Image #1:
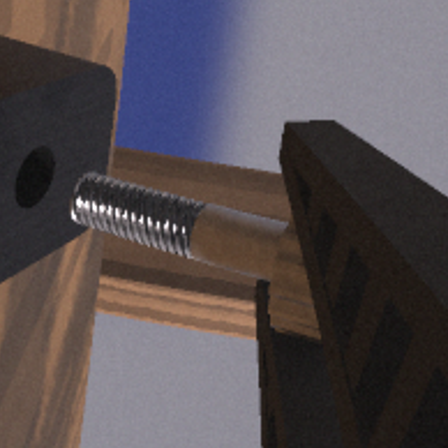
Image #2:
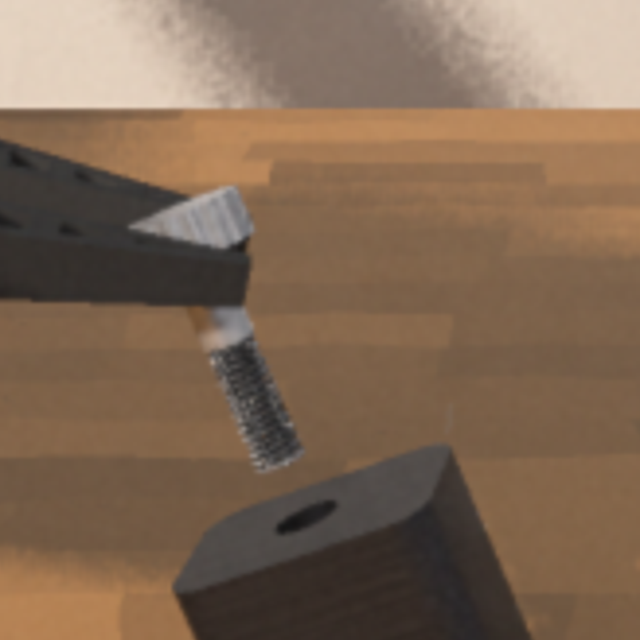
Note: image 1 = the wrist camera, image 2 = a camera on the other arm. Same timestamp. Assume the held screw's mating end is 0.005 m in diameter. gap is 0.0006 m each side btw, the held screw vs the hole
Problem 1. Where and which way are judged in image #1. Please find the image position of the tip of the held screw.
[84, 197]
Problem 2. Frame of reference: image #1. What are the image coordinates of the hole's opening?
[35, 177]
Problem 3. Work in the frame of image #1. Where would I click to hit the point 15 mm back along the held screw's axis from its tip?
[236, 240]
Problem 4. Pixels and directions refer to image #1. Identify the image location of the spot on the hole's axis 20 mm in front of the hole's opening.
[229, 251]
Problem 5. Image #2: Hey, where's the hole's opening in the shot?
[306, 517]
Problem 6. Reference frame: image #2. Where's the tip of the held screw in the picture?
[281, 462]
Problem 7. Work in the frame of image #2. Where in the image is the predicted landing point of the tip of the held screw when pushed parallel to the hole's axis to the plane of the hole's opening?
[305, 517]
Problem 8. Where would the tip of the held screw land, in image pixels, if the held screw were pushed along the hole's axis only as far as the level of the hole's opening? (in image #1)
[34, 177]
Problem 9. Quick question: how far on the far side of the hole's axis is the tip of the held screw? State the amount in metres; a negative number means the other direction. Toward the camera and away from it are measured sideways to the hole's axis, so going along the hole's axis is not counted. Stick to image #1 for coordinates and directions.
-0.0001
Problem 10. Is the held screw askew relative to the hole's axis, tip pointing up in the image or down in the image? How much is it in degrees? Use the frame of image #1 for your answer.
3.9° down
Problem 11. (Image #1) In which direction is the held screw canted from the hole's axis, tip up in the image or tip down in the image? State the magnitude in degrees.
3.9° down
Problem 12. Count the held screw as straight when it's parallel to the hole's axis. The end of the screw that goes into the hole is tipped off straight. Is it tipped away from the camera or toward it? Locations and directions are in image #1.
away
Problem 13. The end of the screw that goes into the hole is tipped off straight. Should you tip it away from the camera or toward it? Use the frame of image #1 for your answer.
toward
